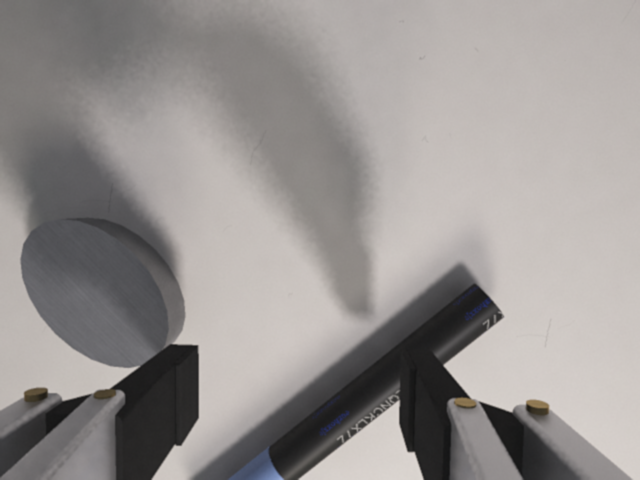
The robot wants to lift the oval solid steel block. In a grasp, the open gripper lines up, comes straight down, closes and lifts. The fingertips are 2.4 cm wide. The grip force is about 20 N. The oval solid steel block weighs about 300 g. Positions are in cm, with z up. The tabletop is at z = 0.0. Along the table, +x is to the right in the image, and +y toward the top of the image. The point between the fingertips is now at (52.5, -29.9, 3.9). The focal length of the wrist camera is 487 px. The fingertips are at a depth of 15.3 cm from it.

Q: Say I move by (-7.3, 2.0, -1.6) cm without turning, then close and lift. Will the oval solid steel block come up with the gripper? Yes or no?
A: No

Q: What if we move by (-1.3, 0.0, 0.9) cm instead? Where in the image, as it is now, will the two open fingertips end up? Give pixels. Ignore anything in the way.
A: (145, 392) and (358, 397)

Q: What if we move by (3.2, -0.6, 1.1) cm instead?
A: (298, 416) and (516, 422)

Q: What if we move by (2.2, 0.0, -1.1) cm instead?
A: (273, 370) and (462, 375)

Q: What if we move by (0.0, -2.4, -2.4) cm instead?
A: (218, 420) and (389, 425)

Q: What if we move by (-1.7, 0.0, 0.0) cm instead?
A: (145, 379) and (345, 384)

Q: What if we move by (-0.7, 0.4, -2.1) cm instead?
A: (195, 349) and (371, 353)
